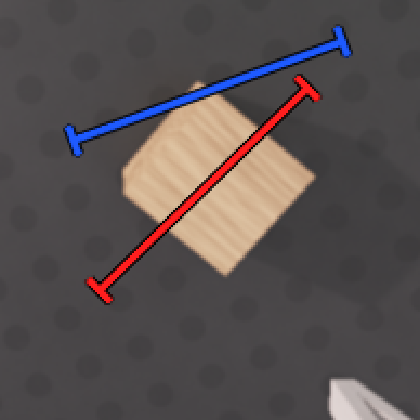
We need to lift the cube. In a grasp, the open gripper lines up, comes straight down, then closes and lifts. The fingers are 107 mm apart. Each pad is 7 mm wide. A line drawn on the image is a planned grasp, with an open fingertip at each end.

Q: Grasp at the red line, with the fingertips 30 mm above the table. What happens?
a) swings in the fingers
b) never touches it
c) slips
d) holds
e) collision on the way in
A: d
